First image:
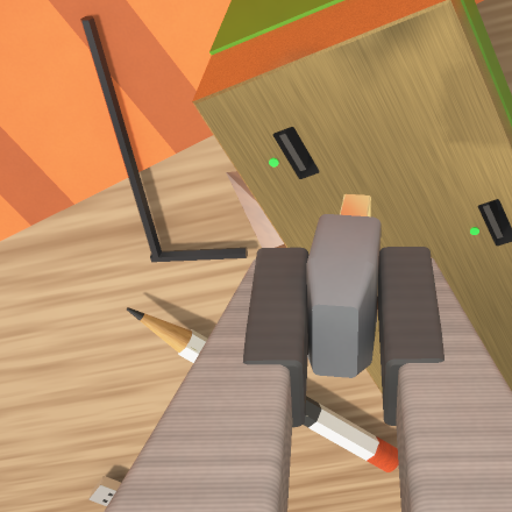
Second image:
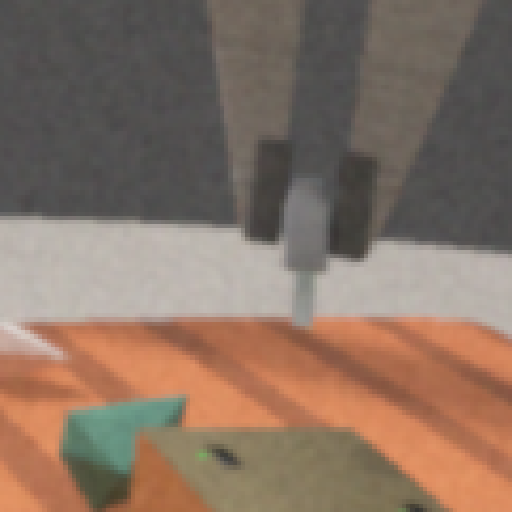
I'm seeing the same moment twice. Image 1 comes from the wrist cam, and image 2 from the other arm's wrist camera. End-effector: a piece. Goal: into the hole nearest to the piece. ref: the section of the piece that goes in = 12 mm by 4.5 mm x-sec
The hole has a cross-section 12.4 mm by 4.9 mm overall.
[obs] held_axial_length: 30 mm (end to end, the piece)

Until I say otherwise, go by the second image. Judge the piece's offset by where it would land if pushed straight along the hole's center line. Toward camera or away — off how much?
6.1 mm away from the camera.
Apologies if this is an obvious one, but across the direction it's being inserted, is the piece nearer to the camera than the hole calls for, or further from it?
further
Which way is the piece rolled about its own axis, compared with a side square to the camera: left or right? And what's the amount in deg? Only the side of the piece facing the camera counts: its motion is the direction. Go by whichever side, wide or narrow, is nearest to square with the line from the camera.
Can't tell exactly from this view: probably between 21° left and 15° right. A closer look or another angle would help.
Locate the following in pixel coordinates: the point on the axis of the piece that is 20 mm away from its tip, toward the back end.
(306, 229)
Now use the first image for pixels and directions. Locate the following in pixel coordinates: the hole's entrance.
(296, 153)
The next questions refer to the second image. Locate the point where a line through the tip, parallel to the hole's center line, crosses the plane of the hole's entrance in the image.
(286, 456)
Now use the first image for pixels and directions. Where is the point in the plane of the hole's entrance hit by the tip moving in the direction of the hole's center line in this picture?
(362, 129)
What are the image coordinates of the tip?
(356, 224)
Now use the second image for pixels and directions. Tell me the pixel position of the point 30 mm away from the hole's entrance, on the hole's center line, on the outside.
(238, 323)
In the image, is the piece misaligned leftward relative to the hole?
No
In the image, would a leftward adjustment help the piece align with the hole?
Yes
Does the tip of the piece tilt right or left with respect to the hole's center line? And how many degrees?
4° right
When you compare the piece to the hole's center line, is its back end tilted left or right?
left
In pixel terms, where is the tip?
(302, 323)
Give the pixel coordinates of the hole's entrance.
(224, 456)
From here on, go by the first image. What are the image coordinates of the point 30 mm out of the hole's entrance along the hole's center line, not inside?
(279, 248)
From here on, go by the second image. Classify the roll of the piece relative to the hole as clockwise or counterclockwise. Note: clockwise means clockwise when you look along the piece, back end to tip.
clockwise
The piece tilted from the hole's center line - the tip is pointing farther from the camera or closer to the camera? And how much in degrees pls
7° closer
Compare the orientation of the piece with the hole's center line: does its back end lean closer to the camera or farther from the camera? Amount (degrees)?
7° farther
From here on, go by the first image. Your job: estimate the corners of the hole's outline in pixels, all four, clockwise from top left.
(271, 133), (293, 125), (320, 172), (299, 180)
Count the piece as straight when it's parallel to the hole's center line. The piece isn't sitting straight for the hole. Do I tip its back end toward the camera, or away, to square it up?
Away
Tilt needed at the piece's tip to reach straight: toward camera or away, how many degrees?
Toward, 6°
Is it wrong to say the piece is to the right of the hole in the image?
No
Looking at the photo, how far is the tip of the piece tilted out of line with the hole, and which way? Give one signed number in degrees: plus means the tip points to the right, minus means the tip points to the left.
4°
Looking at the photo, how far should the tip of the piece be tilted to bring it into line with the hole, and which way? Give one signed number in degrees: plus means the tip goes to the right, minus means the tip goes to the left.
-4°
